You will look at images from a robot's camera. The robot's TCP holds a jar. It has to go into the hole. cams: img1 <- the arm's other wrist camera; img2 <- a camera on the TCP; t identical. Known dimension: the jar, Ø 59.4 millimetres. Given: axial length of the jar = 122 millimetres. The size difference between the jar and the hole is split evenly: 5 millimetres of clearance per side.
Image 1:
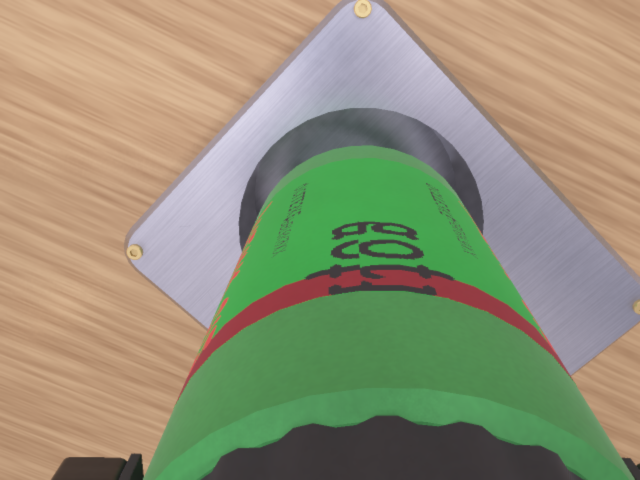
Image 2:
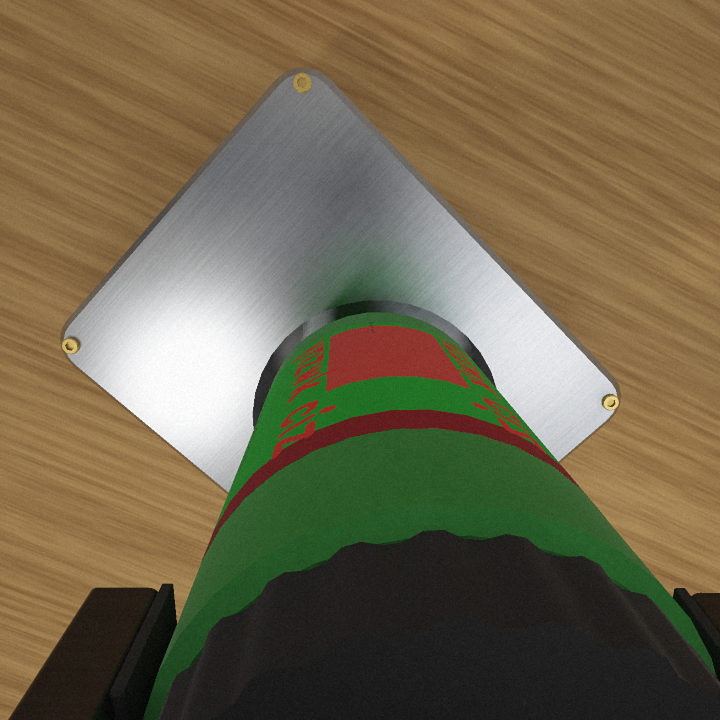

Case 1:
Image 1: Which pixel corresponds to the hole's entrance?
[360, 232]
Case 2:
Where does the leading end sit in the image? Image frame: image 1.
[361, 251]
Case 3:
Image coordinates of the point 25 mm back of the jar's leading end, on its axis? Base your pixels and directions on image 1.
[364, 290]
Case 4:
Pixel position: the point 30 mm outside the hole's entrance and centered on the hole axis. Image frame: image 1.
[367, 269]
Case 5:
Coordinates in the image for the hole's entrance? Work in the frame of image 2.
[376, 422]
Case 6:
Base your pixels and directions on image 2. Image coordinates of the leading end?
[377, 420]
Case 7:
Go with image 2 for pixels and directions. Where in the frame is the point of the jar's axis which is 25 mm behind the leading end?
[383, 456]
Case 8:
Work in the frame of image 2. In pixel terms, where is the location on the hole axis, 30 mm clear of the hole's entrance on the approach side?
[379, 470]
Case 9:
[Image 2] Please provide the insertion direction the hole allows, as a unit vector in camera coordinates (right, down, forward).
[0.00, -0.28, 0.96]
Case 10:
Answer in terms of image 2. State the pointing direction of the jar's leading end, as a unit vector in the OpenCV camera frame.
[-0.03, -0.24, 0.97]
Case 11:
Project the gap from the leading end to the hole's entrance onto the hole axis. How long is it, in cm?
0.7 cm
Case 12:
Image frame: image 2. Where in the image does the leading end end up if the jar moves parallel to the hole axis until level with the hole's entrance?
[376, 410]
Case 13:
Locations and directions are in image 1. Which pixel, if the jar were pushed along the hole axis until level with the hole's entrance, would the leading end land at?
[360, 243]
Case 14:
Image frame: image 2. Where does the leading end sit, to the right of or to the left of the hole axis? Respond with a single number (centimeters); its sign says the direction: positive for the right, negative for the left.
0.0
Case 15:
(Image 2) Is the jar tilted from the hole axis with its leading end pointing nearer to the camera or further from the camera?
Further
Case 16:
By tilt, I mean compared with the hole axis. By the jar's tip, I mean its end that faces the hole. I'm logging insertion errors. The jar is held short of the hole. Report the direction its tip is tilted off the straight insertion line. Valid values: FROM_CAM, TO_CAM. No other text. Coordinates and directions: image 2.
FROM_CAM
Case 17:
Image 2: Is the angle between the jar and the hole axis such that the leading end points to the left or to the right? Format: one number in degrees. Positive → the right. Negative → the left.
-2
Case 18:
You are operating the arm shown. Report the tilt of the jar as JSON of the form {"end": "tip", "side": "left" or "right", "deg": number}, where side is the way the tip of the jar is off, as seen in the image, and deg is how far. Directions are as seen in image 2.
{"end": "tip", "side": "left", "deg": 2}
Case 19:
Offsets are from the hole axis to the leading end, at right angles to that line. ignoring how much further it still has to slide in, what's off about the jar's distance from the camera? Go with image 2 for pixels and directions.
it's too close
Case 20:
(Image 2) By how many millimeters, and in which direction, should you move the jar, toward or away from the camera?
3 mm away from the camera
